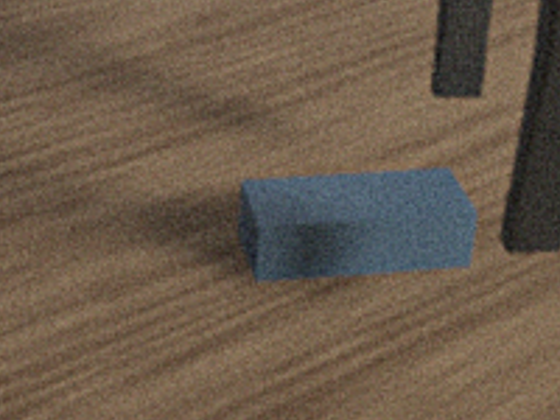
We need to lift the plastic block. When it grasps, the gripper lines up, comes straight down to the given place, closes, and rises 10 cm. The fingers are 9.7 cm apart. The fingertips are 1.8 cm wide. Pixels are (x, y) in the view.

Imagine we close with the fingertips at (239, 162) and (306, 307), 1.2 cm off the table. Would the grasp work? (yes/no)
yes
